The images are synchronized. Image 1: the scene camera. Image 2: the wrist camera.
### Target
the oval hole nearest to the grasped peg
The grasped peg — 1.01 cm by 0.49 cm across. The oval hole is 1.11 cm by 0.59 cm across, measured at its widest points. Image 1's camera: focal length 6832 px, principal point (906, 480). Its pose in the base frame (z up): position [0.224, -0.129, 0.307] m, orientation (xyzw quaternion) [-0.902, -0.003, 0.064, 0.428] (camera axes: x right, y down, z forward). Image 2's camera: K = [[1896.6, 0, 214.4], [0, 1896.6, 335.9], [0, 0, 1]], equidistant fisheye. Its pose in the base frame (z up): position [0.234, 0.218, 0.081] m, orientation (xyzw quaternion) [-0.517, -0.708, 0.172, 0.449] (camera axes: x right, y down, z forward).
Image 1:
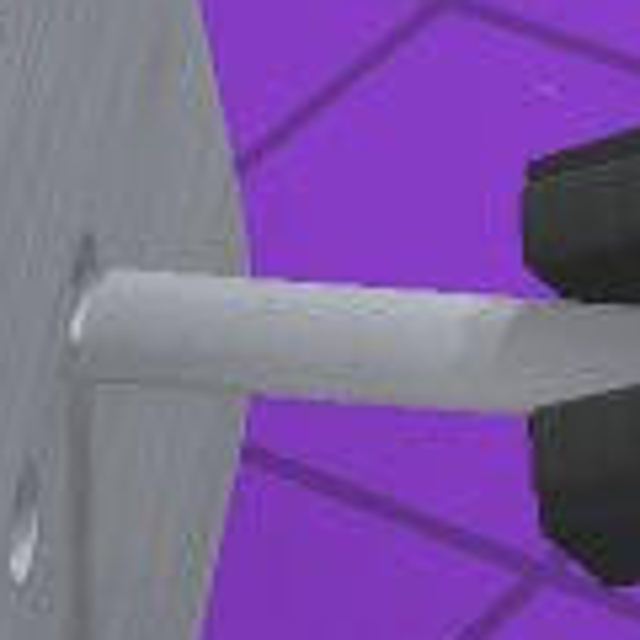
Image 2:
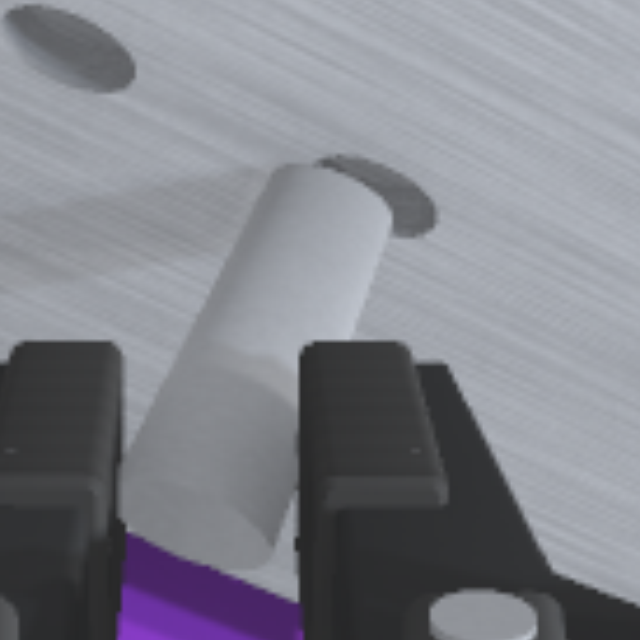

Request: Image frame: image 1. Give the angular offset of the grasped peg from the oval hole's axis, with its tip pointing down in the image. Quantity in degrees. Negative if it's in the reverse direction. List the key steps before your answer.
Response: Tip at (99, 325)
30 mm back along its center line: (491, 354)
If it were straight, that would be at (509, 303)
The difference has a component of 49.0 px down in the image
At about 14.07 px/mm, that's 49.0 / 14.07 = 3.5 mm
Its tail end leans asin(3.5 / 30) = 7° that way, so its tip points up in the image
Final answer: -7
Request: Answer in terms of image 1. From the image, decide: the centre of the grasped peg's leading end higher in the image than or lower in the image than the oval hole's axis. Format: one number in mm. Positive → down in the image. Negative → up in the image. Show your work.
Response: Tip at (99, 325), oval hole at (83, 287)
Gap along the axis ≈ 1.4 mm
Pushed straight in, it lands at (79, 326)
Its miss has a component of 38.4 px down in the image
Scale that way ≈ 13.87 px/mm
Offset = 38.4 / 13.87 = 2.8 mm
Final answer: 2.8
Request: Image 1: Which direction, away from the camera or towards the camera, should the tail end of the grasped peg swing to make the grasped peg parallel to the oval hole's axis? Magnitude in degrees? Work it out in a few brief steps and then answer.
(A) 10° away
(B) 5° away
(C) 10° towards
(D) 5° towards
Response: If it were straight, the grasped peg would be seen about 77° from end-on
It's seen about 67° from end-on
Its tail end leans 77 - 67 = 10° towards the camera, so its tip points away from the camera
Final answer: A
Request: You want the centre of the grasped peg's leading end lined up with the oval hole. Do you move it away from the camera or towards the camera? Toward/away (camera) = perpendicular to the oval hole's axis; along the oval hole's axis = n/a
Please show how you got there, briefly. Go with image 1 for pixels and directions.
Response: Image 1: tip at (99, 325), oval hole at (83, 287)
Image 2: tip at (331, 199), oval hole at (373, 197)
Let g be the gap along the axis, d the offset away from image 1's camera, and s the offset downward in image 1
s ≈ 2.8 mm
In image 1 it looks 1.0 mm out along the axis: 0.97 g + 0.23 d = 1.0
In image 2 it looks 0.2 mm out along the axis: 0.52 g + 0.79 d + 0.32 s = 0.2
Solving: g = 1.5 mm, d = -1.8 mm
Final answer: away
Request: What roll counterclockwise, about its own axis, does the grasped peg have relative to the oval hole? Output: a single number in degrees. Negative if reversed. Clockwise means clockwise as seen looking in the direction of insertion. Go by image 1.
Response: 9
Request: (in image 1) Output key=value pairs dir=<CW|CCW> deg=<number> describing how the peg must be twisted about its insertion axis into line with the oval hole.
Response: dir=CW deg=9
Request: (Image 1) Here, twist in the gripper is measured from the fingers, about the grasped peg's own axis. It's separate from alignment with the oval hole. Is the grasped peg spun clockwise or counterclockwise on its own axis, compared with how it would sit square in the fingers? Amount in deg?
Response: 19° clockwise
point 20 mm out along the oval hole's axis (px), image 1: (355, 273)
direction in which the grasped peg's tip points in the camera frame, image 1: [-0.96, -0.07, 0.28]
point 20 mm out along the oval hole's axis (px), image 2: (375, 346)
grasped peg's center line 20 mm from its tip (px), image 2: (277, 322)
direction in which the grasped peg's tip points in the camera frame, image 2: [0.24, -0.48, 0.85]
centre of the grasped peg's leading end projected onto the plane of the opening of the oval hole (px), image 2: (331, 190)
